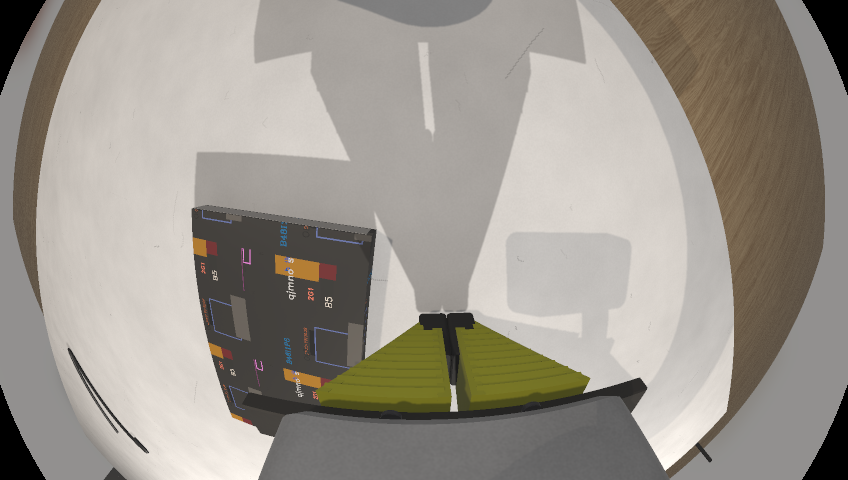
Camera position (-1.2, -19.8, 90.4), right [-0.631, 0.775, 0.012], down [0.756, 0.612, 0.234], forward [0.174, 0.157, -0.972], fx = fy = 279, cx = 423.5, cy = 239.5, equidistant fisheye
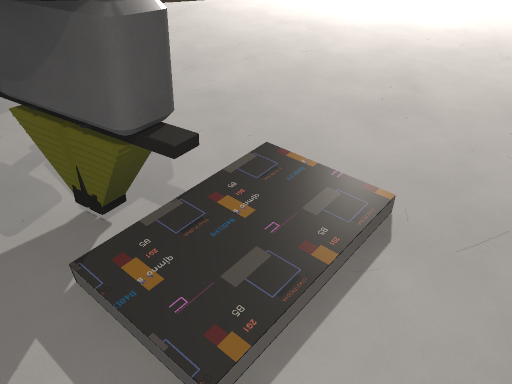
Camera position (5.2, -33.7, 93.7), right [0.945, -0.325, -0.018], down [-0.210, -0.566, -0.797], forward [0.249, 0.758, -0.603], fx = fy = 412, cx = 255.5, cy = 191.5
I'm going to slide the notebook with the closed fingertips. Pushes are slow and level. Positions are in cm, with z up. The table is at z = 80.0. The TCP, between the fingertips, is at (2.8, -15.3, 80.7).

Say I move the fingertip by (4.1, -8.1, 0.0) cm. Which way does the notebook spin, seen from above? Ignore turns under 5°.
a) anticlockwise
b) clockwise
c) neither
a
